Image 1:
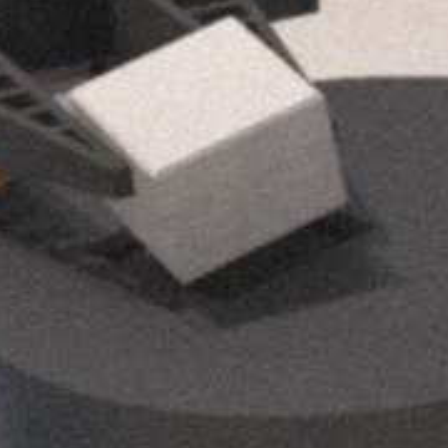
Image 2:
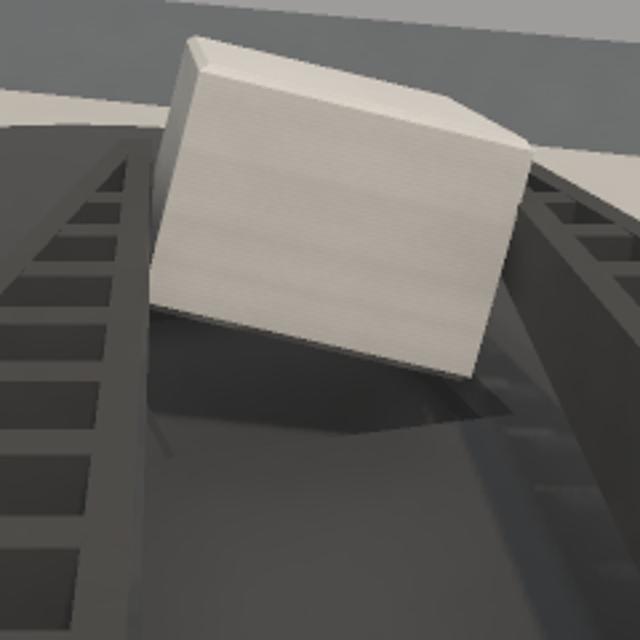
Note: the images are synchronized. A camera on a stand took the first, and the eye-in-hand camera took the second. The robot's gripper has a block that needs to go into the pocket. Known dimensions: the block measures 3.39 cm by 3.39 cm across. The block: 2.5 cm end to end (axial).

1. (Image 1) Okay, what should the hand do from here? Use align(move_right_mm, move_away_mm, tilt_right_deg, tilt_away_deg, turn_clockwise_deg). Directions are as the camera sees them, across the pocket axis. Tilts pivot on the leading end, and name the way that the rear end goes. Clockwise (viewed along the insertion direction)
align(0.7, -0.8, 6, 13, -17)
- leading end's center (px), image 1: (222, 202)
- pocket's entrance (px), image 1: (230, 237)
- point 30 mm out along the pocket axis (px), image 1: (213, 85)
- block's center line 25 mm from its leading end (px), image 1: (194, 92)
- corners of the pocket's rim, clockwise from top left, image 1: (95, 247), (233, 182), (363, 226), (226, 296)
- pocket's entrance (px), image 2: (278, 346)
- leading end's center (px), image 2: (285, 297)
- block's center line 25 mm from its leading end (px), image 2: (341, 84)
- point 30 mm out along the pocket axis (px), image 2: (298, 96)
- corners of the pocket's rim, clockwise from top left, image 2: (97, 294), (351, 272), (488, 406), (179, 444)
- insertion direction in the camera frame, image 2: [-0.05, 0.96, 0.27]
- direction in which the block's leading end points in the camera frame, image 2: [-0.24, 0.97, 0.11]
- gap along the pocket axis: 6.6 mm
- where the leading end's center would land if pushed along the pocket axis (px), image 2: (281, 350)
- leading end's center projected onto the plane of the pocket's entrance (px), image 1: (226, 235)
